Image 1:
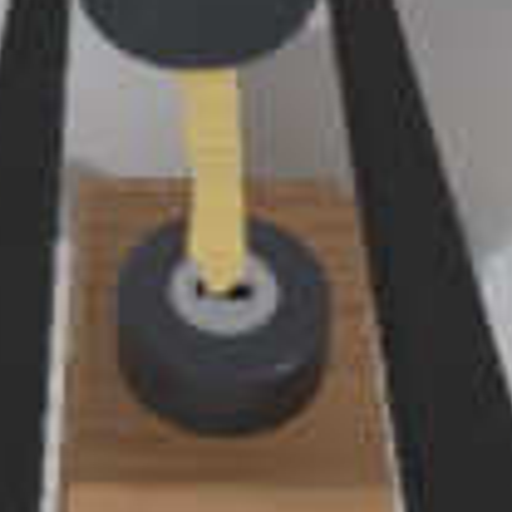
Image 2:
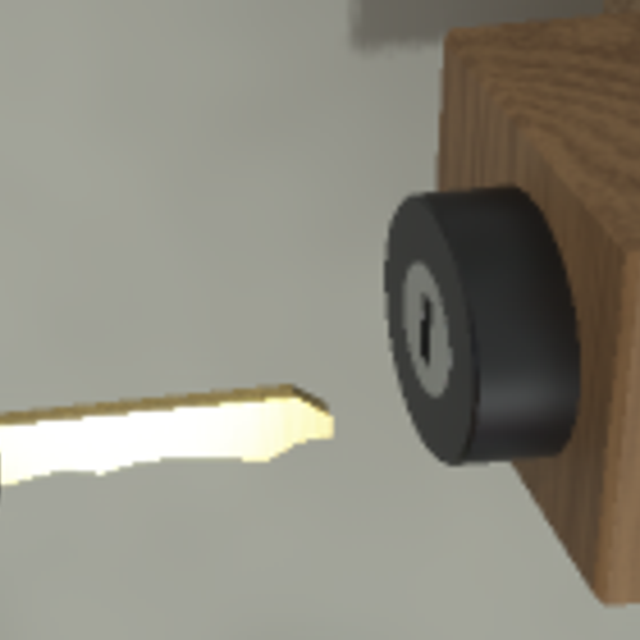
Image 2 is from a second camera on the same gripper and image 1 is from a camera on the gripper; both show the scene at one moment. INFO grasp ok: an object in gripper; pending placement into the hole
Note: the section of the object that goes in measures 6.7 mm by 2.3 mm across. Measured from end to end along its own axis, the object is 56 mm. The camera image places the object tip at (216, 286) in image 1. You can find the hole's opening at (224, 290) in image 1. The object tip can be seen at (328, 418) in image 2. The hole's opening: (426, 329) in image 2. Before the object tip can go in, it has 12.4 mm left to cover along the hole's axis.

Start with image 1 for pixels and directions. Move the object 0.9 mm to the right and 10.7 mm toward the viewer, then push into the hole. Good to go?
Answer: Not yet. That move goes the wrong way. Tilt the object's tail end 4° to the right and 4° toward the viewer, pivoting on its leading end. Move the object 0.9 mm to the right and 10.7 mm away from the viewer. Then guide it straight in.
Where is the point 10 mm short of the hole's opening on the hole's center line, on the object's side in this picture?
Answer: (226, 228)
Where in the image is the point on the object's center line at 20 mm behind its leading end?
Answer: (208, 139)
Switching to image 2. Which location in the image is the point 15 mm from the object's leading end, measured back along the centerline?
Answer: (161, 435)
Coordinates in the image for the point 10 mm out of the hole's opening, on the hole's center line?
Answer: (321, 338)
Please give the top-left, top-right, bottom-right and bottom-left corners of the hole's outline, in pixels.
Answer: (423, 290), (432, 304), (429, 368), (420, 353)
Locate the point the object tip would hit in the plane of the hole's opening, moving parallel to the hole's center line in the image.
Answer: (464, 406)
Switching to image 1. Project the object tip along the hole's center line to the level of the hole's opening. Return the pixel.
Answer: (213, 364)
